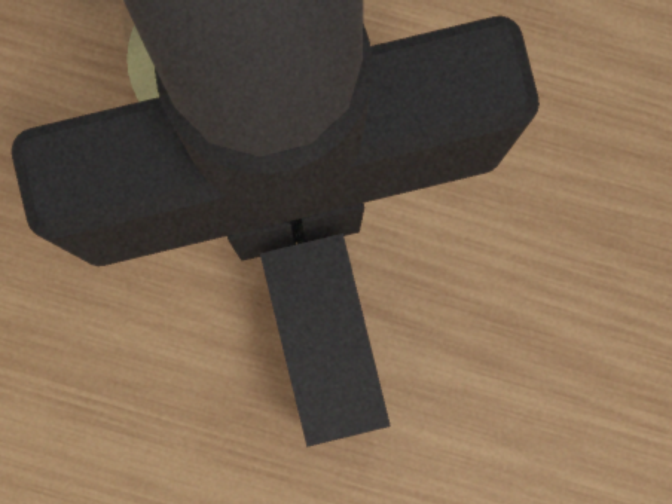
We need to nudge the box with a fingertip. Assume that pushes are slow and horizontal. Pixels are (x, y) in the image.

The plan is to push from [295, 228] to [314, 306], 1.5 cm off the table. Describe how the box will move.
It slides along with almost no turn.
